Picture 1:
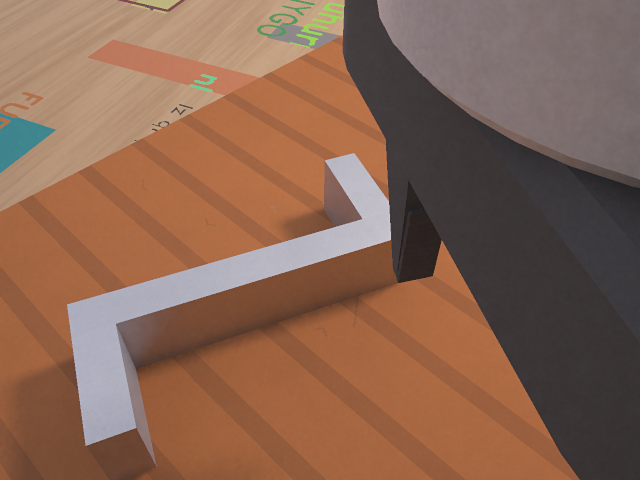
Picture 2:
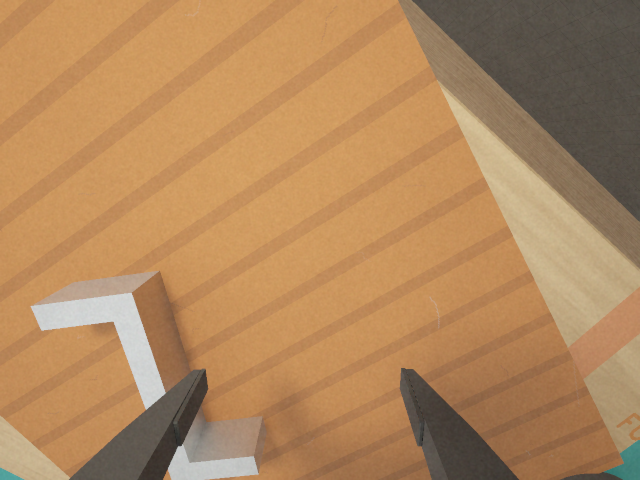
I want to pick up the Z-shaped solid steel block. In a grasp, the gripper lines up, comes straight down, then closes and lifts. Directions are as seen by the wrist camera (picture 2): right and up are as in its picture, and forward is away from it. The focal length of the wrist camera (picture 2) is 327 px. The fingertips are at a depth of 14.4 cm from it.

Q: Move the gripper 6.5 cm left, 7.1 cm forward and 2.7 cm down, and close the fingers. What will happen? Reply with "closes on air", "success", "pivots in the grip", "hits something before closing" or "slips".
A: success

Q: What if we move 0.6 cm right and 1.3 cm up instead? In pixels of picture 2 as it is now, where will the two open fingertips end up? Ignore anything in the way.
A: (221, 348) and (414, 347)

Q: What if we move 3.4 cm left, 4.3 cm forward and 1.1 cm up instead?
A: (174, 327) and (322, 326)

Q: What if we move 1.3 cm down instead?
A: (207, 408) and (400, 408)

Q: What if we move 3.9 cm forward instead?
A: (231, 349) and (383, 348)

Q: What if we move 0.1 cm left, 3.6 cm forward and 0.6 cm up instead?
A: (228, 340) and (382, 339)

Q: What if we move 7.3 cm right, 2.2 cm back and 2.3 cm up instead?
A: (382, 341) and (611, 340)

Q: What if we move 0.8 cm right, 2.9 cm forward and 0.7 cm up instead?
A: (241, 342) and (402, 341)

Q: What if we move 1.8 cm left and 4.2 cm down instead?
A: (166, 472) and (358, 472)
